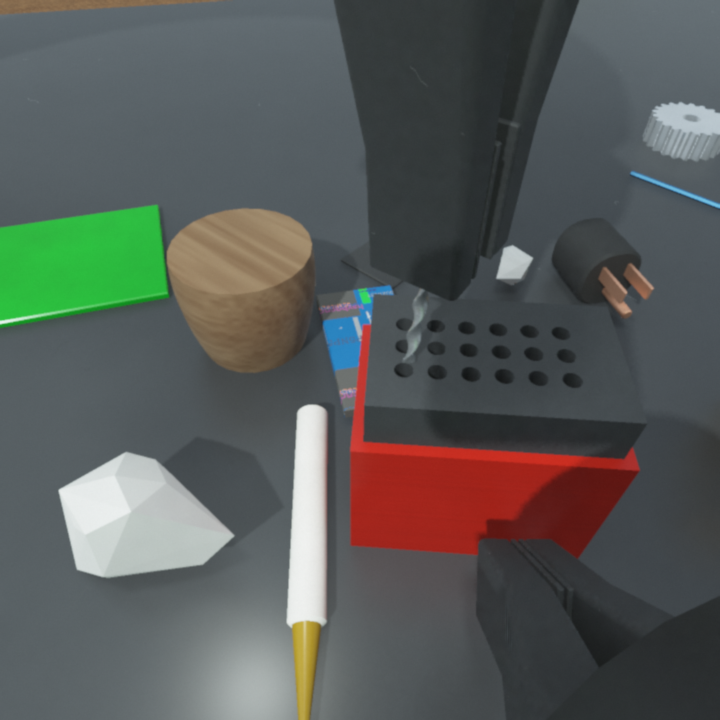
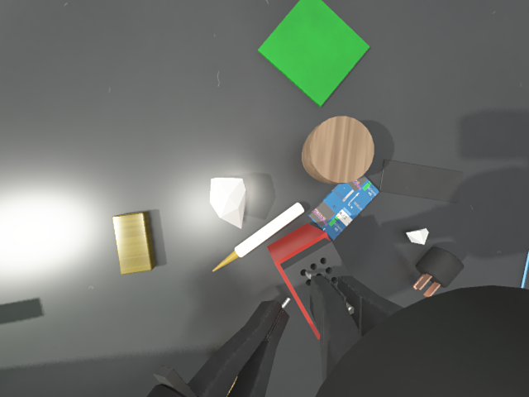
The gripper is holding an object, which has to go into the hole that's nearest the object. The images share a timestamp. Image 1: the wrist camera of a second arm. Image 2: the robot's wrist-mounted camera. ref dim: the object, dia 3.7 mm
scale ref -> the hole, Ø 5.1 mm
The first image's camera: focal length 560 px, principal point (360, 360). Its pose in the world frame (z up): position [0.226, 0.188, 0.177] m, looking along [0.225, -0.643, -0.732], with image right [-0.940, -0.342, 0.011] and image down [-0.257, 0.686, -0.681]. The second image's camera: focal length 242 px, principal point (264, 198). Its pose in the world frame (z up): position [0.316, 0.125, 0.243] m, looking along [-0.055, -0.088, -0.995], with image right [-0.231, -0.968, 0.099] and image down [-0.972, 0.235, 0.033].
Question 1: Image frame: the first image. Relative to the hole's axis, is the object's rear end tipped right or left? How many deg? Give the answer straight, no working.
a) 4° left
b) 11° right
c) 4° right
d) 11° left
c

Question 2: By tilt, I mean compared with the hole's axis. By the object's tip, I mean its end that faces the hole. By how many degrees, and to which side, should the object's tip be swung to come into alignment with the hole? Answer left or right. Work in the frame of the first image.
4 degrees, right

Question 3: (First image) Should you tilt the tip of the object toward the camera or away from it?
away

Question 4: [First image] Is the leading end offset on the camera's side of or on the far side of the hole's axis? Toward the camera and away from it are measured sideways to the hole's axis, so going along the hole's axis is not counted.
Far side

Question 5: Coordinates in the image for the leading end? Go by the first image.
(408, 361)

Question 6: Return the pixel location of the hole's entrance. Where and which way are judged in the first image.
(403, 370)

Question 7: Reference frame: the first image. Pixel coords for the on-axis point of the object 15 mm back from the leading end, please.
(418, 313)

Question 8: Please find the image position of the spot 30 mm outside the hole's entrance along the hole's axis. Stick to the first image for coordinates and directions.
(413, 277)

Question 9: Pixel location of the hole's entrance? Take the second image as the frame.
(303, 272)

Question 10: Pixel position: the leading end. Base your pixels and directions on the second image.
(307, 273)

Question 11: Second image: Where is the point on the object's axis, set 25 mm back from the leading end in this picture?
(323, 287)

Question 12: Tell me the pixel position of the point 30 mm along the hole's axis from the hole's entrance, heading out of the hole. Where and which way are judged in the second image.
(316, 289)

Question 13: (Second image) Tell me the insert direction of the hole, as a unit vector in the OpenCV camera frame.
[-0.10, -0.03, 0.99]

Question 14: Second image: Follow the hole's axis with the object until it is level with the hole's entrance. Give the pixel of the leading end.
(306, 272)

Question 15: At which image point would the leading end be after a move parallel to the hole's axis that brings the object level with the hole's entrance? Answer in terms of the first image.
(408, 365)
